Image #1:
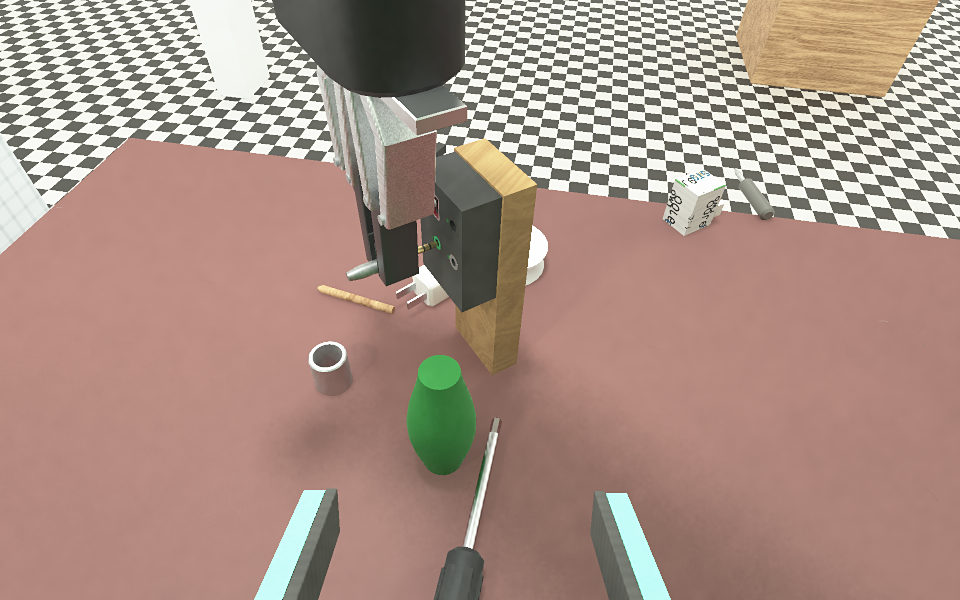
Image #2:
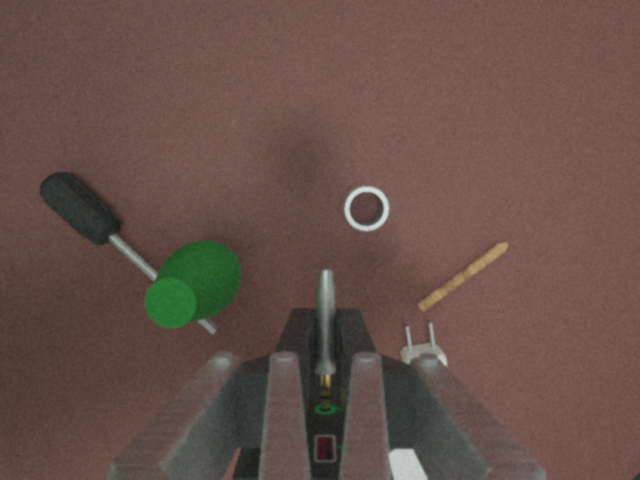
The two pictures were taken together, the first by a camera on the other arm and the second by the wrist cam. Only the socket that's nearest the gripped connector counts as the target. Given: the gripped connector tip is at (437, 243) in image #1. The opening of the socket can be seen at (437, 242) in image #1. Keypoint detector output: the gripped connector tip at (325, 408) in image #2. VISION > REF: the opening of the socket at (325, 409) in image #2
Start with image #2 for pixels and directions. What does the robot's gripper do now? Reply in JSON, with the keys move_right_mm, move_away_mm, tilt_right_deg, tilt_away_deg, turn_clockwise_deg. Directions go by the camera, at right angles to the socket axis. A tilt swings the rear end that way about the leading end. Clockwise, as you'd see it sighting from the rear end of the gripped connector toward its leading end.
{"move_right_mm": 0.0, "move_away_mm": -0.4, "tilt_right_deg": 0, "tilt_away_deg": 0, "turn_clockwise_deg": 0}

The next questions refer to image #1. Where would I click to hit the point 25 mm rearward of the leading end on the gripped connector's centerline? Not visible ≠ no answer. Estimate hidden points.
(394, 259)

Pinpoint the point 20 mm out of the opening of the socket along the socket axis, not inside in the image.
(403, 255)

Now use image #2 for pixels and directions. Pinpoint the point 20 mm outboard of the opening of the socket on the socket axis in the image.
(325, 355)

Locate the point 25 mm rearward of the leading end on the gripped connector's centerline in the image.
(325, 340)

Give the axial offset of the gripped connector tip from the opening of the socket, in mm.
0.1

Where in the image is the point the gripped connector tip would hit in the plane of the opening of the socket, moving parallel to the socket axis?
(325, 408)

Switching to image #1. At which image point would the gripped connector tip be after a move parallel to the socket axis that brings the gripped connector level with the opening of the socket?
(437, 243)

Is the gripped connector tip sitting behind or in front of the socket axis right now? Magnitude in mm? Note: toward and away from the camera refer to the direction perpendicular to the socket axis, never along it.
0.3 mm behind
